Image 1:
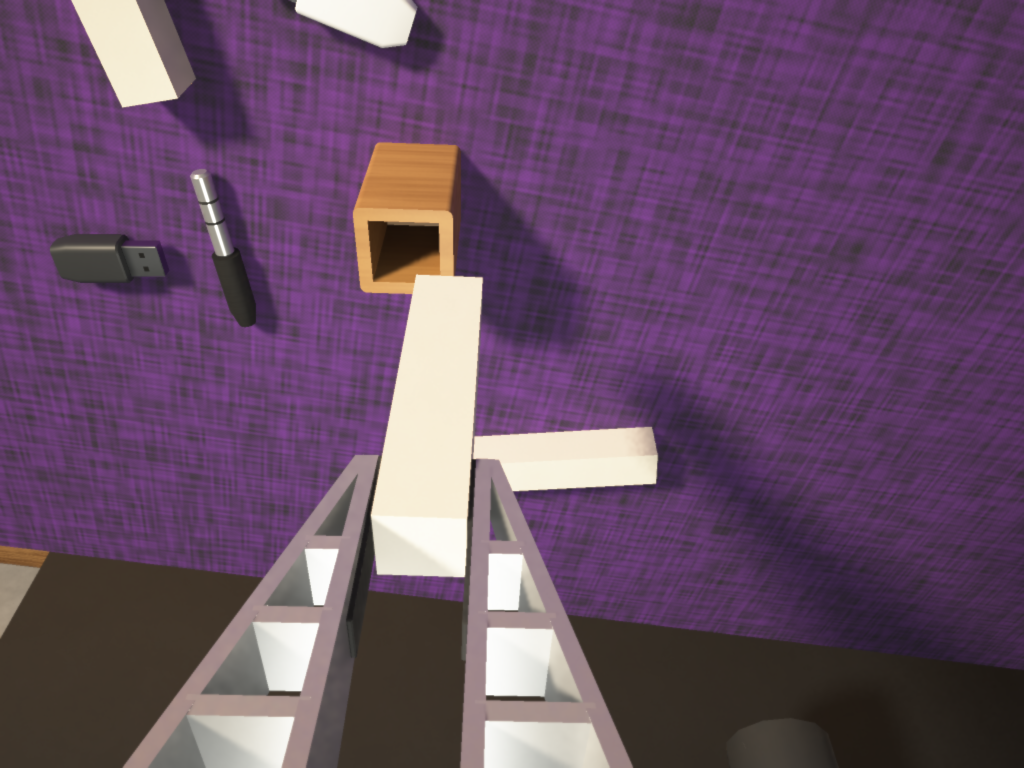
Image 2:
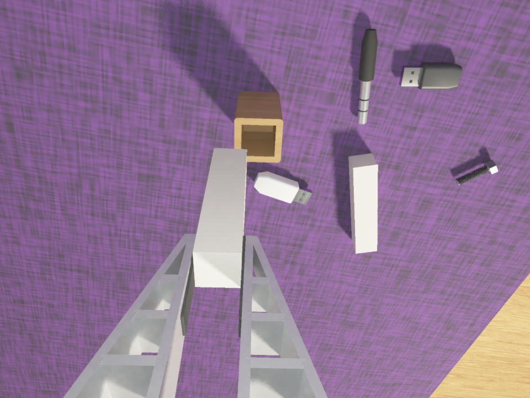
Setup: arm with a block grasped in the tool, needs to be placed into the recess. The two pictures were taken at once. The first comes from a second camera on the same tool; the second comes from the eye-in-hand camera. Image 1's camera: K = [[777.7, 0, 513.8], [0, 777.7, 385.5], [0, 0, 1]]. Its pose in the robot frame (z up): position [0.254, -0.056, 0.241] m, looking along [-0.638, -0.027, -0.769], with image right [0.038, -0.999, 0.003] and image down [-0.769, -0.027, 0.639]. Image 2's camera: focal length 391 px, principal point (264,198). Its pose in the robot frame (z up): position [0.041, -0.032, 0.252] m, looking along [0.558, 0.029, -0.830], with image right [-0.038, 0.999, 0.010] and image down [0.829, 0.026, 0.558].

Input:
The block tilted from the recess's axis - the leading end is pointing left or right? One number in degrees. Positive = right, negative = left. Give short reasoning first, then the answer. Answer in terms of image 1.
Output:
Leading end at (449,303)
50 mm back along its center line: (433,435)
If it were straight, that would be at (435,435)
The difference has a component of 1.3 px left
At about 4.74 px/mm, that's 1.3 / 4.74 = 0.3 mm
Its tail end leans asin(0.3 / 50) = 0° that way
=> 0

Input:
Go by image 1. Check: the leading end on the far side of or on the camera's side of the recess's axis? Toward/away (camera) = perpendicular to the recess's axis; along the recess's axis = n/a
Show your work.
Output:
Image 1: leading end at (449,303), recess at (405,253)
Image 2: leading end at (230,163), recess at (258,141)
Let g be the gap along the axis, d the offset away from image 1's camera, and s the offset to the right in image 1
s ≈ 14.1 mm
In image 1 it looks 10.1 mm out along the axis: 0.51 g + 0.86 d - 0.05 s = 10.1
In image 2 it looks 11.6 mm out along the axis: 0.43 g - 0.89 d - 0.17 s = 11.6
Solving: g = 26.3 mm, d = -3.0 mm
=> camera's side

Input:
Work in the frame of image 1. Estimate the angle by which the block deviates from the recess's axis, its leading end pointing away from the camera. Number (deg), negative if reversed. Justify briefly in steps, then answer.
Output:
Leading end at (449,303)
50 mm back along its center line: (433,435)
If it were straight, that would be at (435,435)
The difference has a component of 0.7 px away from the camera
At about 3.44 px/mm, that's 0.7 / 3.44 = 0.2 mm
Its tail end leans asin(0.2 / 50) = 0° that way
=> 0

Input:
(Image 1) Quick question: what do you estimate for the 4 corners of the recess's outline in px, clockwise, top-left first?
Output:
(367,220), (438,223), (440,283), (372,281)

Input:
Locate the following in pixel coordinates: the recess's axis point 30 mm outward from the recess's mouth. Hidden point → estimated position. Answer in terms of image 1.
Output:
(392,312)

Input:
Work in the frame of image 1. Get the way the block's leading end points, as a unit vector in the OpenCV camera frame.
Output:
[0.00, -0.64, 0.77]

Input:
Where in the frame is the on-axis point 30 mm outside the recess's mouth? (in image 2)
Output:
(257,166)

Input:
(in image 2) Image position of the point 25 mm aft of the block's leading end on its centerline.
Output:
(227,188)

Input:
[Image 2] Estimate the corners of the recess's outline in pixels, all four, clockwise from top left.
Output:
(241,124), (276,125), (274,156), (240,155)

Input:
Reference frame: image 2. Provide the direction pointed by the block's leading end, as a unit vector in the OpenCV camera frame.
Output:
[-0.02, -0.56, 0.83]

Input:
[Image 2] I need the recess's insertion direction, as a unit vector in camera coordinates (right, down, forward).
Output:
[-0.01, -0.56, 0.83]

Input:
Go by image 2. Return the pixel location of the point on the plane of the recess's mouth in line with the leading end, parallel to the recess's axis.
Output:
(233,141)

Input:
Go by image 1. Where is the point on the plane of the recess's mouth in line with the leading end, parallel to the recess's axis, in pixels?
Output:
(455,252)
